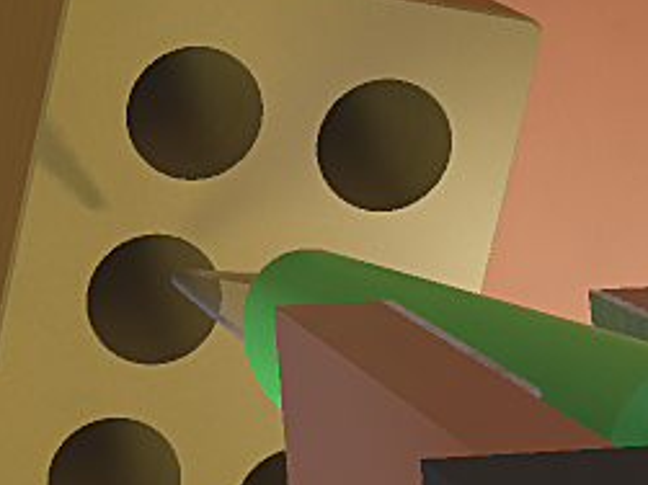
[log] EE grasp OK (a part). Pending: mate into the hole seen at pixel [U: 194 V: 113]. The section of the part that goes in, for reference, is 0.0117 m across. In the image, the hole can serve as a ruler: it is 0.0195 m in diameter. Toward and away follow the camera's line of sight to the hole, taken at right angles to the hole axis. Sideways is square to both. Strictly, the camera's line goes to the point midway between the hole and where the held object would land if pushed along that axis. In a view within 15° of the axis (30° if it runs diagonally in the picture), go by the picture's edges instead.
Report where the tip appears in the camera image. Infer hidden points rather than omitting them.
(180, 278)
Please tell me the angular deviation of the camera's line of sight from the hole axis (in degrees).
33°
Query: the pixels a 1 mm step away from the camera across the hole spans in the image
6.8
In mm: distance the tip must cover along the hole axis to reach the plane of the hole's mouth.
8 mm
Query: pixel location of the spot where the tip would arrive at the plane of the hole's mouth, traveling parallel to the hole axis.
(155, 246)
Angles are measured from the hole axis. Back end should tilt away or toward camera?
away
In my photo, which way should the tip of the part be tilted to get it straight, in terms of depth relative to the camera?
Toward the camera
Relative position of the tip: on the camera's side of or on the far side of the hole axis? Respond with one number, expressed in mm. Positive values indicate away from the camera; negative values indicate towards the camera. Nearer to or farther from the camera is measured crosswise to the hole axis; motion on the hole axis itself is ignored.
+11
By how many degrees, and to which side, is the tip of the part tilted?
15° to the left
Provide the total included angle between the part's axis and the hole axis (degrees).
22°
